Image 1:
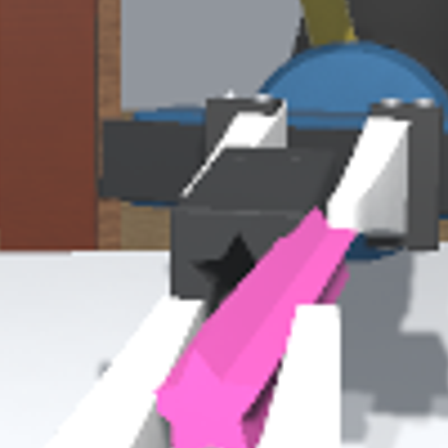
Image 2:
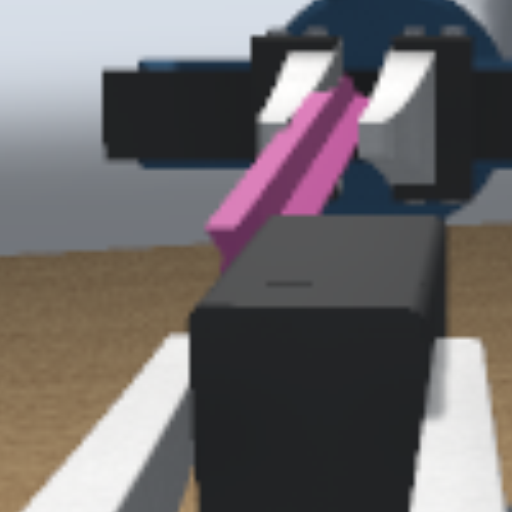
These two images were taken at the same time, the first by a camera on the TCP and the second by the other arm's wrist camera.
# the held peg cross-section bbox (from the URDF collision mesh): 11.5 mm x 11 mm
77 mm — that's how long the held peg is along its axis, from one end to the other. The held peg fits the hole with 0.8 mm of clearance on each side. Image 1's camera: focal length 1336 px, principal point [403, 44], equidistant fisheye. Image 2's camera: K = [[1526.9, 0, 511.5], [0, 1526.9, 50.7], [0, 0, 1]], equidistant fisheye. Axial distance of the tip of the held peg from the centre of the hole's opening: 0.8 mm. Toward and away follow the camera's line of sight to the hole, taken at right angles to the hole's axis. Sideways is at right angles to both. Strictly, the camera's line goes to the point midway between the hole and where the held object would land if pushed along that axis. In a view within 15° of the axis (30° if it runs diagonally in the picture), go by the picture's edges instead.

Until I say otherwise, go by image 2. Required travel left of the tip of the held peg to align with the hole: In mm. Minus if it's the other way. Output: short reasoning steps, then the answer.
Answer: Tip at [250, 251], hole at [356, 307]
Gap along the axis ≈ 0.8 mm
Pushed straight in, it lands at [249, 252]
Its miss has a component of 120.3 px left
Scale that way ≈ 8.7 px/mm
Offset = 120.3 / 8.7 = 13.8 mm
Answer: -13.8

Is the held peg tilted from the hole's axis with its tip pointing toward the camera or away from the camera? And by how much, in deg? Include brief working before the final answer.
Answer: Tip at [250, 251]
50 mm back along its center line: [317, 148]
If it were straight, that would be at [307, 180]
The difference has a component of 33.1 px toward the camera
At about 6.64 px/mm, that's 33.1 / 6.64 = 5.0 mm
Its tail end leans asin(5.0 / 50) = 6° that way, so its tip points away from the camera
Answer: 6 degrees away

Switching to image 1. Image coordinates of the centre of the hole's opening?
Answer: [238, 281]

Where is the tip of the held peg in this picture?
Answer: [320, 246]

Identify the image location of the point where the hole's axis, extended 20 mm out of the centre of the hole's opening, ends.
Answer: [214, 327]

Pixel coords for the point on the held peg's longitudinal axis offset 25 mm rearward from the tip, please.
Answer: [294, 284]

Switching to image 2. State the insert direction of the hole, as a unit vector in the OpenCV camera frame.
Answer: [0.00, 0.08, -1.00]

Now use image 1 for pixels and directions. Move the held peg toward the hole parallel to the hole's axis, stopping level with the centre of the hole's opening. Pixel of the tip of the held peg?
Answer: [321, 245]

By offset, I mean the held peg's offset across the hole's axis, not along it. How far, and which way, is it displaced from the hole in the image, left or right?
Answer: 8.9 mm right

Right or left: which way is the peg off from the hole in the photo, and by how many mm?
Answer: Right, 8.9 mm
